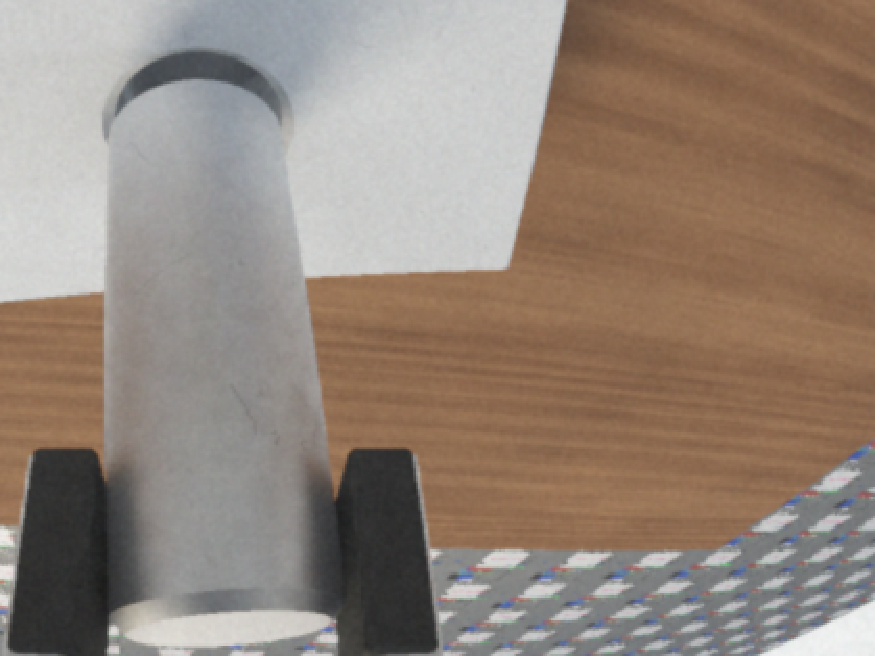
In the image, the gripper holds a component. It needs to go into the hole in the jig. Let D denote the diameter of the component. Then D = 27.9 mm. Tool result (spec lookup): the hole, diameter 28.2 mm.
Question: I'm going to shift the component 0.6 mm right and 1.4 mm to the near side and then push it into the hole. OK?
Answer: Not yet. That move goes the wrong way. Tilt the component's back end 5 degrees left and 6 degrees to the near side, pivoting on its leading end. Move the component 0.6 mm right and 1.4 mm to the far side. Then push it straight in.
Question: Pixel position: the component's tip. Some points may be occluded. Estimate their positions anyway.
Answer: (194, 136)
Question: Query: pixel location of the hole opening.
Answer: (198, 127)
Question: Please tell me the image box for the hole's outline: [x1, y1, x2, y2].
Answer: [114, 57, 282, 188]
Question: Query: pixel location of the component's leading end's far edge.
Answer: (191, 184)
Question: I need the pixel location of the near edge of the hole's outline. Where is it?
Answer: (201, 58)
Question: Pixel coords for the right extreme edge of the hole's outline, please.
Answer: (282, 131)
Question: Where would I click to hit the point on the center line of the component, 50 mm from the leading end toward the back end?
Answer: (213, 416)
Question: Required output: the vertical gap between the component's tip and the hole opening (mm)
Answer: 4.2 mm
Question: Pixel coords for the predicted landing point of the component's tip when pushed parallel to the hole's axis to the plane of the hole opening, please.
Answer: (194, 120)
